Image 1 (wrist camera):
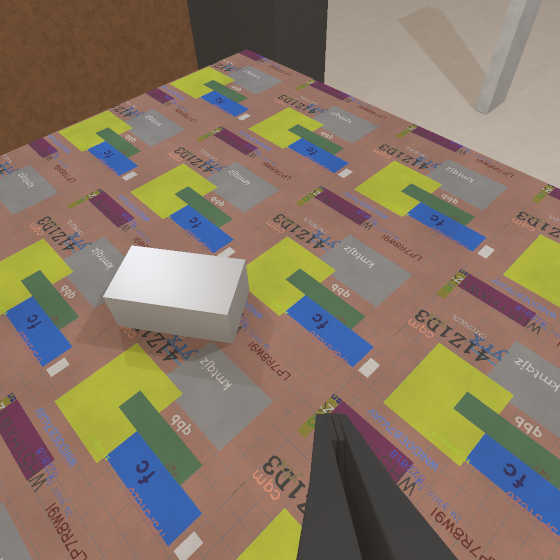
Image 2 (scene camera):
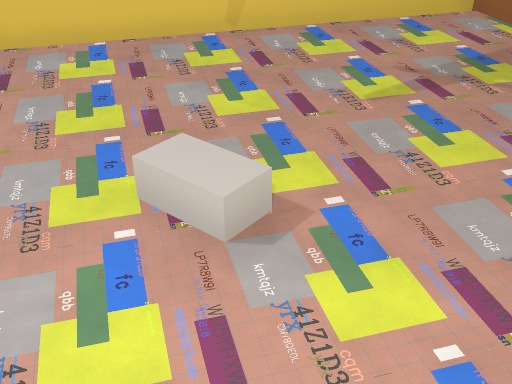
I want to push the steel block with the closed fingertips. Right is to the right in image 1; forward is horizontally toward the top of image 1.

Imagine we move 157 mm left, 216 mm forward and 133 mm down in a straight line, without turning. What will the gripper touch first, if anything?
Nothing
